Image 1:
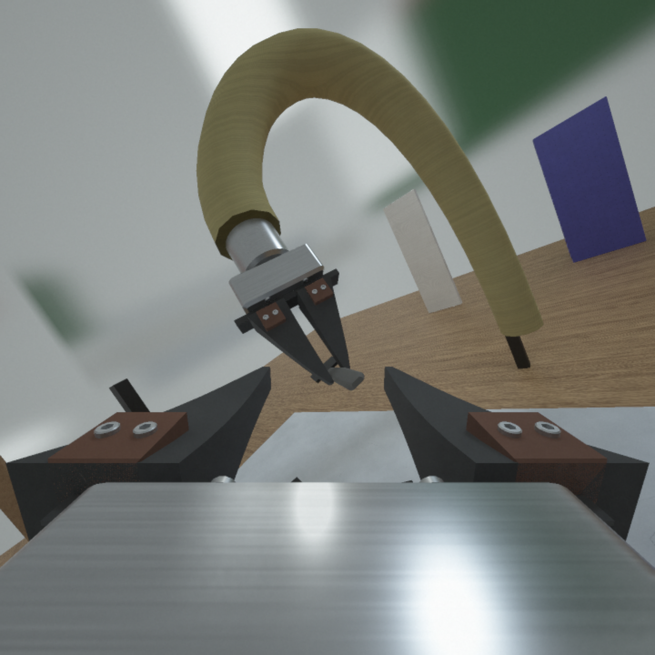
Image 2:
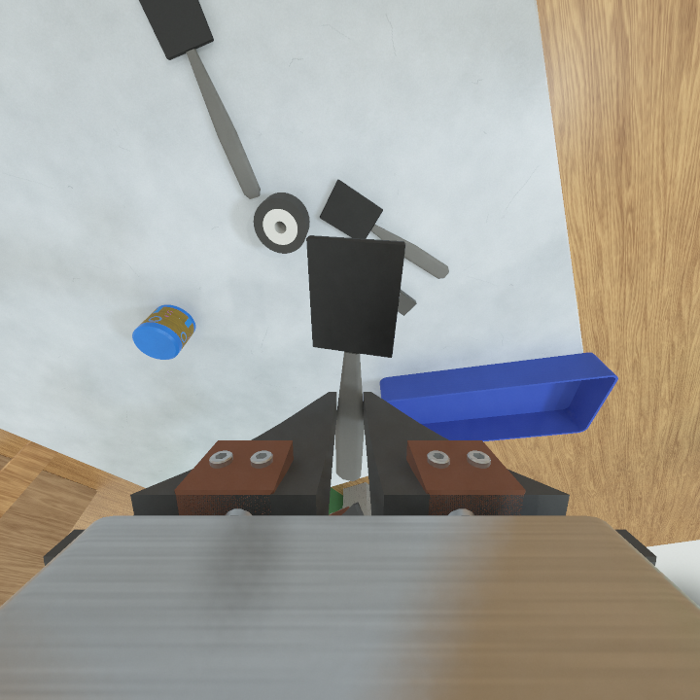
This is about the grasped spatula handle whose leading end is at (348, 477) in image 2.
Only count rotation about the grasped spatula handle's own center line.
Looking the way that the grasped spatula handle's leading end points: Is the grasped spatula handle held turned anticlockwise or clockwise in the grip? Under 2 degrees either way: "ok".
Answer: clockwise
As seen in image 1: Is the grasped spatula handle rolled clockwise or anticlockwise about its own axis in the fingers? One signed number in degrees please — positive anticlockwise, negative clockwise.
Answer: 13
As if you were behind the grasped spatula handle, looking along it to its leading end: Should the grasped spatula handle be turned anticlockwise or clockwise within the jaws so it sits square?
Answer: anticlockwise
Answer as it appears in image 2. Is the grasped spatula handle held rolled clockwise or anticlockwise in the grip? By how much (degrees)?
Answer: 13 degrees clockwise
